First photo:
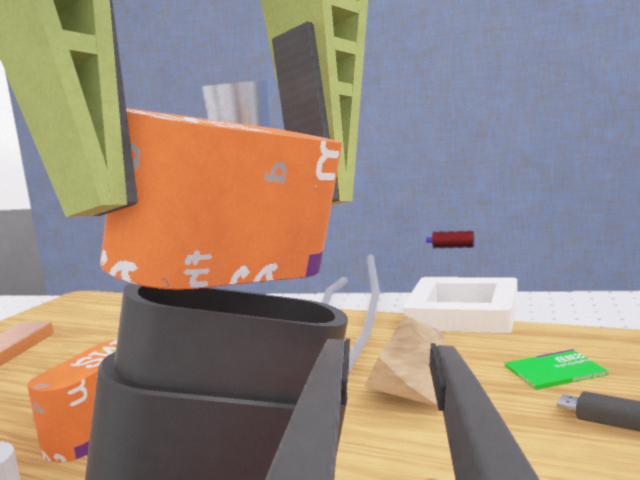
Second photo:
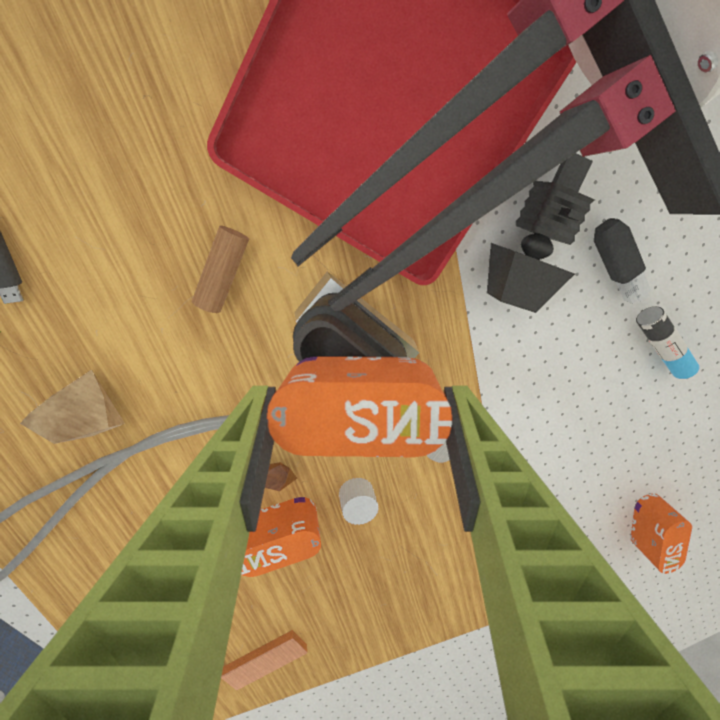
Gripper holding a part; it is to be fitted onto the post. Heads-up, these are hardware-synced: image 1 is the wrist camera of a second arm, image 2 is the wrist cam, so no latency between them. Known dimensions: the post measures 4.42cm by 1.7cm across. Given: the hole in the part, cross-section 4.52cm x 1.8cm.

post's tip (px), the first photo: [238, 302]
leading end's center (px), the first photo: [219, 267]
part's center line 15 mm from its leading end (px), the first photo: [231, 192]
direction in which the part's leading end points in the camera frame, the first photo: [-0.17, 0.97, 0.18]
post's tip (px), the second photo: [351, 373]
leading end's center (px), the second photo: [361, 388]
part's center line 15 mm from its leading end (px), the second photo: [360, 404]
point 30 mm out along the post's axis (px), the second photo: [346, 403]
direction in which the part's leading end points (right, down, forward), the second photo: [0.03, -0.24, 0.97]
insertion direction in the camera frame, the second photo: [0.03, -0.24, 0.97]
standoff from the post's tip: 6 mm
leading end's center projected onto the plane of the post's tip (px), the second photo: [362, 382]
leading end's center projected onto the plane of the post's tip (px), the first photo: [214, 299]
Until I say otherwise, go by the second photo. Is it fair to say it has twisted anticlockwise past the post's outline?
Yes
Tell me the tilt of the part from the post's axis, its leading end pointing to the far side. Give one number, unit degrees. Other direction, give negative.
0
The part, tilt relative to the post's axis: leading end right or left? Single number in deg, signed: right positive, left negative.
0
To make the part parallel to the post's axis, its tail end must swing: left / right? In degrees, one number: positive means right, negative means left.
0
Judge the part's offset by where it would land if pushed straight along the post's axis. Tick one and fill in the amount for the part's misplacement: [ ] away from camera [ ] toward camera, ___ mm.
Away from camera, 3 mm
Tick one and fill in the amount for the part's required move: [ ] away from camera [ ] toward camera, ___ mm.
Toward camera, 3 mm
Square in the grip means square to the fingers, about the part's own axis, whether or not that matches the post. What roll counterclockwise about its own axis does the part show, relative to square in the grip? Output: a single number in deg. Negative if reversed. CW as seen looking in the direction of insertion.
0
